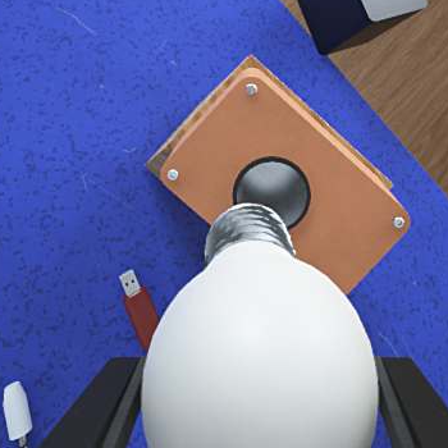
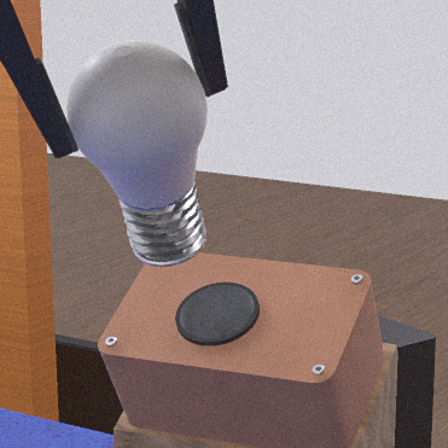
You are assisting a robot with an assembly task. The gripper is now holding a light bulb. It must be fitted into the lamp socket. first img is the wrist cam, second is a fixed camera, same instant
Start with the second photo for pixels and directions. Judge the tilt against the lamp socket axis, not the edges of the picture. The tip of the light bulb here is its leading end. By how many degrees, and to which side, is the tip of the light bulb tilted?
3° to the left
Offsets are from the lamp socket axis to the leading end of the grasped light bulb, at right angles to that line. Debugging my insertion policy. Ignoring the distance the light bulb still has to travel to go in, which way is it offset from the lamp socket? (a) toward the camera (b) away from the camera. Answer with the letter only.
a
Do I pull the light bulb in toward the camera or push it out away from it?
Push it out away from the camera, 1 mm.
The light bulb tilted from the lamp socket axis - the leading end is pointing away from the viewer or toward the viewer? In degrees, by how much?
0°
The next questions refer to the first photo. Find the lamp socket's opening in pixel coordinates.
[271, 196]
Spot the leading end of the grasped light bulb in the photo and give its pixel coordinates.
[248, 241]
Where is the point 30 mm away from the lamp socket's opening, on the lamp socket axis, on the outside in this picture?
[275, 230]
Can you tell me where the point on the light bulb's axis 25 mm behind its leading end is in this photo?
[252, 288]
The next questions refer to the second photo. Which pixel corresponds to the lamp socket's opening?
[216, 311]
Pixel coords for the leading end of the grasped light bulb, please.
[169, 243]
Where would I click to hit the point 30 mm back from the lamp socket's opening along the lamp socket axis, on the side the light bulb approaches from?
[198, 249]
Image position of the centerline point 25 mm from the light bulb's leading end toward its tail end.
[155, 184]
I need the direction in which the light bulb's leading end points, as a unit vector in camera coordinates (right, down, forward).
[0.09, 0.74, 0.67]
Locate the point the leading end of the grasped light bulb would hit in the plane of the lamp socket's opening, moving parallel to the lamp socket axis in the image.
[194, 320]
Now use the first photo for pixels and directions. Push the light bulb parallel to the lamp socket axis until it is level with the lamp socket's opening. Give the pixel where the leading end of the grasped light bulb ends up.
[249, 196]
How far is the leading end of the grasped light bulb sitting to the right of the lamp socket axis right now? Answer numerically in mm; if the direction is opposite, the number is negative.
-9
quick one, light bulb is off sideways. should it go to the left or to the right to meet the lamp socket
to the right
